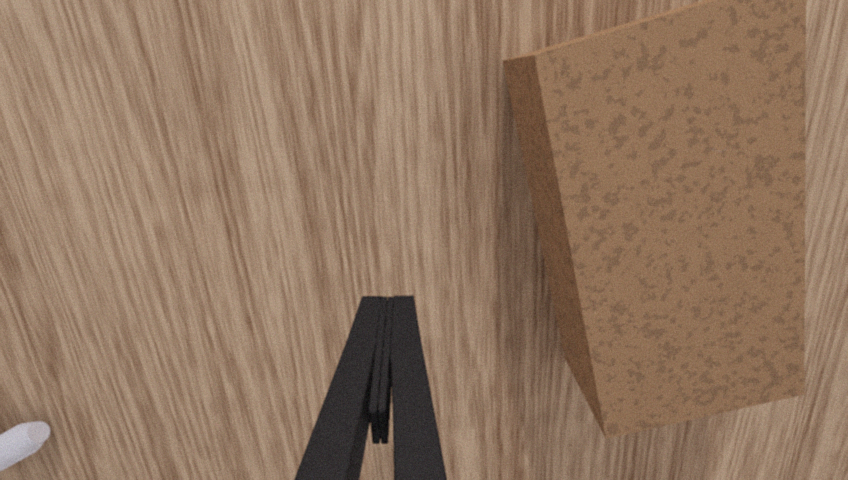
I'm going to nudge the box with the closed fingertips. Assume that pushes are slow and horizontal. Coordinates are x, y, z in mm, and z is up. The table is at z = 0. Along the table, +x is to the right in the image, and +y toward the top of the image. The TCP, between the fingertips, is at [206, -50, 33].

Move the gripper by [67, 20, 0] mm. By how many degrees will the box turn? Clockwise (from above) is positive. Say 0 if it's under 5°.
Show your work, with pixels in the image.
The push goes from [388, 311] to [631, 246].
In the image, it goes mostly right.
The center of mass is at [649, 223]. Projected to the push's height, it's at [670, 237].
The push's line passes through the center of mass.
Pushing right, through the center of mass, slides it with almost no turn.
Answer: 0

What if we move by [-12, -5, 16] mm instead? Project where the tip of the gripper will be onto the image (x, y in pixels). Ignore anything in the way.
[340, 358]

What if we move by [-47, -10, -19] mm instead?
[250, 309]
